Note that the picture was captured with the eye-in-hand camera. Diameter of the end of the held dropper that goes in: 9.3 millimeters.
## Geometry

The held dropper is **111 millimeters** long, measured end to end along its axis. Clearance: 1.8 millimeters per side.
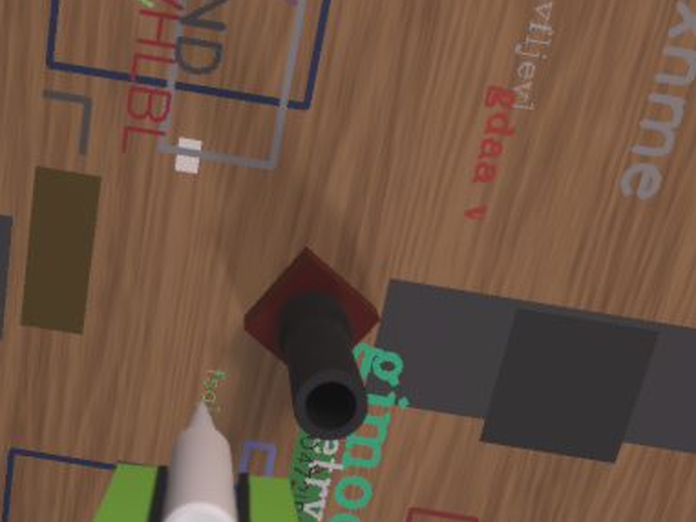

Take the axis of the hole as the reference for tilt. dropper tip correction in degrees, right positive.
3

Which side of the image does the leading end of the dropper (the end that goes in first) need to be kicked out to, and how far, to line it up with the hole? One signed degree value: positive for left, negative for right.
-3°

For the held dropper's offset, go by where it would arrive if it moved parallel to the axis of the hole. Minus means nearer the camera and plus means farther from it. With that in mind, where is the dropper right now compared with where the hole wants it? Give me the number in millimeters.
-4 mm

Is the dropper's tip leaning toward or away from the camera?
It's leaning away from the camera.

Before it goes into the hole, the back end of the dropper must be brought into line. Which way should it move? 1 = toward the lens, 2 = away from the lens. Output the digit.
2

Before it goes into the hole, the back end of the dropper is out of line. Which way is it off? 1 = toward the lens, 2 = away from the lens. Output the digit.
1

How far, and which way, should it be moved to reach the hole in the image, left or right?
32 mm right

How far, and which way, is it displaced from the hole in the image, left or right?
32 mm left
